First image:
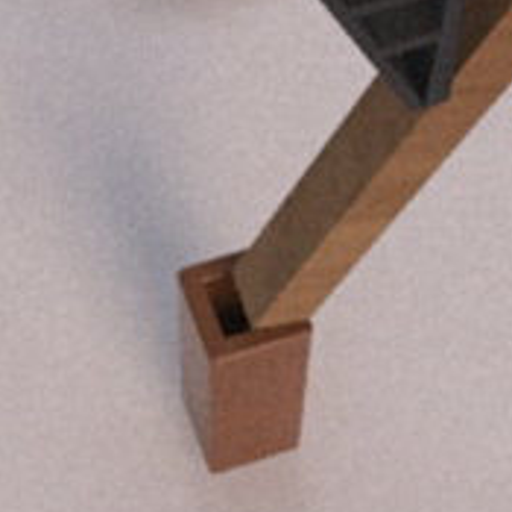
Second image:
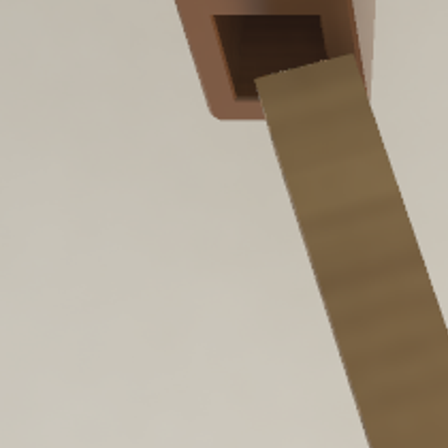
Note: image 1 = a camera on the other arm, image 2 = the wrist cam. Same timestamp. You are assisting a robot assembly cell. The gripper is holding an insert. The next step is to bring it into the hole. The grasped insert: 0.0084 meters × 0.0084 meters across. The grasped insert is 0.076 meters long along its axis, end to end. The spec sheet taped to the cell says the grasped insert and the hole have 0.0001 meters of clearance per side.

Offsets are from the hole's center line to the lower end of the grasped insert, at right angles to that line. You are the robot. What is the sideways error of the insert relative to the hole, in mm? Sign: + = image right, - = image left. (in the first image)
+3.2 mm
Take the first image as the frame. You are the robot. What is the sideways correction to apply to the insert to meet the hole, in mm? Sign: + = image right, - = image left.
-3.2 mm
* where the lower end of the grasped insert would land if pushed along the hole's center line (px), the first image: (269, 304)
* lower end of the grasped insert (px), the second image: (310, 98)
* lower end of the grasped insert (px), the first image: (270, 295)
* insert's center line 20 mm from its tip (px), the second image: (376, 296)
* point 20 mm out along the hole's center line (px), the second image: (260, 254)
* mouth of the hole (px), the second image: (276, 59)
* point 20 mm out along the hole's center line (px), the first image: (247, 227)
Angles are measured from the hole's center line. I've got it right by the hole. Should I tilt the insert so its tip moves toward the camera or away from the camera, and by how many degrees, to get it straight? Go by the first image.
Tip away from the camera, 2°
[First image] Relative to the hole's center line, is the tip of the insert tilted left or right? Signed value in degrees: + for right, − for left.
-19
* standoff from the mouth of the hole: 2.6 mm
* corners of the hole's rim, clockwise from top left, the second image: (213, 17), (319, 17), (334, 99), (236, 99)
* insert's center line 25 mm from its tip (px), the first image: (343, 204)
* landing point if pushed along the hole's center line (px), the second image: (312, 75)
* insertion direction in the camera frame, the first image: [-0.01, 0.42, 0.91]
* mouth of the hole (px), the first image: (244, 299)
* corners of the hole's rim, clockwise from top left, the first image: (202, 281), (265, 261), (287, 318), (224, 338)
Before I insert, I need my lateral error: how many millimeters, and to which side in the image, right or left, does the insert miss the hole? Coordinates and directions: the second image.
3.1 mm, right
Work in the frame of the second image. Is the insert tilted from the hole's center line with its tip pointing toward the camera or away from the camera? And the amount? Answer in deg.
1° toward
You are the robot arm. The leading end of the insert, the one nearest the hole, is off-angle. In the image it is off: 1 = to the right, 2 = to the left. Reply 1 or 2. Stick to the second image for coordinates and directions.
2
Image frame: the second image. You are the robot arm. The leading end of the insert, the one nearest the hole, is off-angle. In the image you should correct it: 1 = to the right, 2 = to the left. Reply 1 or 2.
1
